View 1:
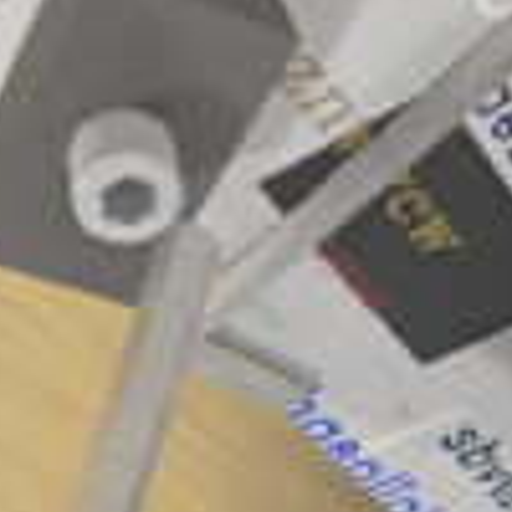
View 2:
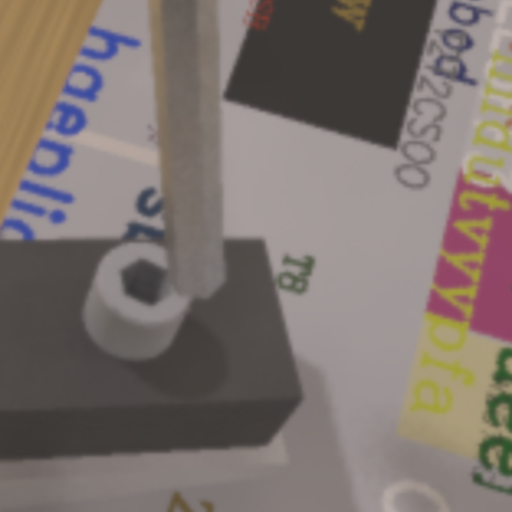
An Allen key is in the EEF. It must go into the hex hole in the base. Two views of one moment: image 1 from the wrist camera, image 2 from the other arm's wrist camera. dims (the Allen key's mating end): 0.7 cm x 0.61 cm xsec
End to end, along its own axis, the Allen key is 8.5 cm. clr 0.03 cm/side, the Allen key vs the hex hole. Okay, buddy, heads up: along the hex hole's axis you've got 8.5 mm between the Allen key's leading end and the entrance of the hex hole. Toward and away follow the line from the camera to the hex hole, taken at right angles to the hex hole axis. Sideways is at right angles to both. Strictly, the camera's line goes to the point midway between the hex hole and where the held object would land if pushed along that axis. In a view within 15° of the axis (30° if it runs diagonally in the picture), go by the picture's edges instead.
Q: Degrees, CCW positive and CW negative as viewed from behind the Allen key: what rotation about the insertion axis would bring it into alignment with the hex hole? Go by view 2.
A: -11°
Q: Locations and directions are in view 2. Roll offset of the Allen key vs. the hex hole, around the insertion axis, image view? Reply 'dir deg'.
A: ccw 11
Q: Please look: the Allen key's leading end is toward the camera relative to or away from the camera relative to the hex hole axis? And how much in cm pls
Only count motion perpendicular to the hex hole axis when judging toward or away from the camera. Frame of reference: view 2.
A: toward, 0.30 cm
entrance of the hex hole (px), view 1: (129, 201)
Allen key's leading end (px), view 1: (193, 239)
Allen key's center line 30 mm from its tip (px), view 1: (123, 453)
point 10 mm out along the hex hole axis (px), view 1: (138, 255)
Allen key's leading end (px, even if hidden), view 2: (196, 282)
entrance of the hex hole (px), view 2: (146, 282)
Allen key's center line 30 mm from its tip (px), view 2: (186, 76)
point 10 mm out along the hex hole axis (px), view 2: (165, 238)
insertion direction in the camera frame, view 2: [-0.22, 0.47, 0.86]
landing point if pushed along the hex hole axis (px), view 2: (178, 317)
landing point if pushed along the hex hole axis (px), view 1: (183, 193)
